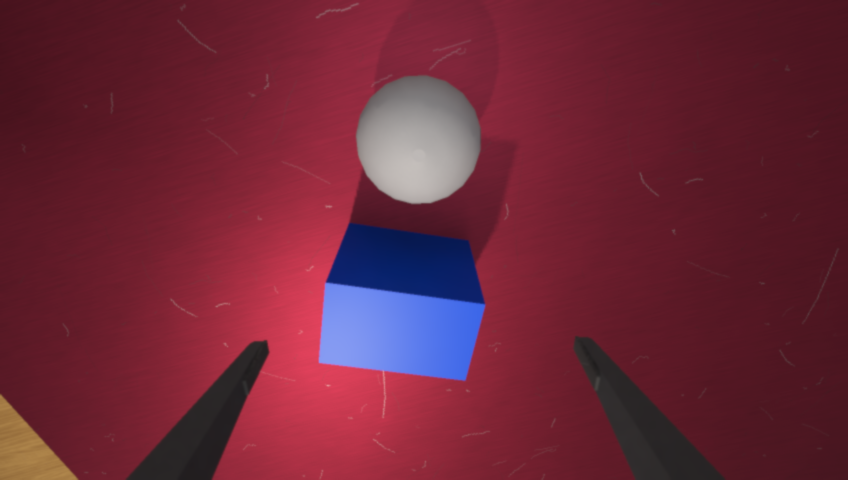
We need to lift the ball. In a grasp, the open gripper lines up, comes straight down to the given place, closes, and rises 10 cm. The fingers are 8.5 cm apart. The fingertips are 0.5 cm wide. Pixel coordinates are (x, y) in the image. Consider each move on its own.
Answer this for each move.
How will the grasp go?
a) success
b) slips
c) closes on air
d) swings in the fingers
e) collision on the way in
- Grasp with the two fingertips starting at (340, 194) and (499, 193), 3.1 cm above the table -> b
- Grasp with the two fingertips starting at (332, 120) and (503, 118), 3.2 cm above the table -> a
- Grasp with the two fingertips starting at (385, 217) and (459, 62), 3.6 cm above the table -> a
